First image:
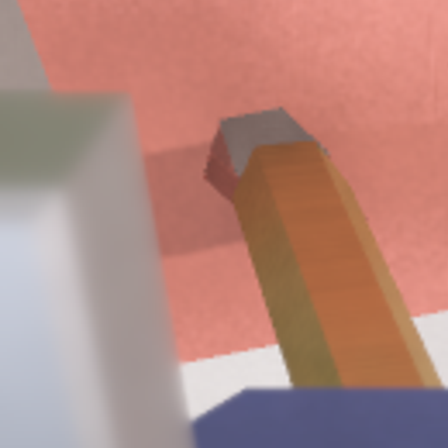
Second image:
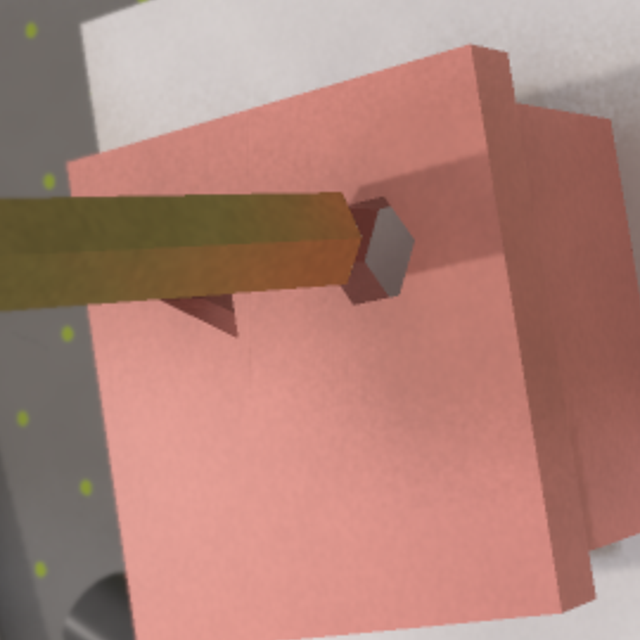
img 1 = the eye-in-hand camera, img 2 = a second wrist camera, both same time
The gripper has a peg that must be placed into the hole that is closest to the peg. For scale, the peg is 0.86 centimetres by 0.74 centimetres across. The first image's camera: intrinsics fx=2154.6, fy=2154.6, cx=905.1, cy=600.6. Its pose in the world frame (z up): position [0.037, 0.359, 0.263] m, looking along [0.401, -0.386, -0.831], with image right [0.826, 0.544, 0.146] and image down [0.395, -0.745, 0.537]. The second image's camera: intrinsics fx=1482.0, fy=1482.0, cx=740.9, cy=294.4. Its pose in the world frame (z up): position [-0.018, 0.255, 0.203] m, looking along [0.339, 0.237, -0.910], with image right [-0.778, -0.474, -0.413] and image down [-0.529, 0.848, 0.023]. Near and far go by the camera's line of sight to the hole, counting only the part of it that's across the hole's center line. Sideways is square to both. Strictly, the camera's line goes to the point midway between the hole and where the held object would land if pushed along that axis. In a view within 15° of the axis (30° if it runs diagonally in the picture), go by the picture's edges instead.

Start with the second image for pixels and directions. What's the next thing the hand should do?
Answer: Tilt the peg's rear end 3 degrees up in the image and 12 degrees closer to the camera, pivoting on its tip. Turn it 10 degrees counterclockwise, as seen from its rear end. Move the peg 1.0 mm down in the image and 1.8 mm closer to the camera. Then push it straight in.
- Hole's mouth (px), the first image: (267,165)
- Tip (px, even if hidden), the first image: (290,189)
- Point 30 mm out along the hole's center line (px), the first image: (219,340)
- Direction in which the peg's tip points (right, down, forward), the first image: [-0.36, -0.47, 0.81]
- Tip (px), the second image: (332,238)
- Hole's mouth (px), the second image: (368,251)
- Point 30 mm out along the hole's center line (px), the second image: (68,249)
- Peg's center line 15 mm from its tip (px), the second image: (165,246)
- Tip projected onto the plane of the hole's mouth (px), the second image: (350,238)
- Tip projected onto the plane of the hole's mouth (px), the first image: (293,178)
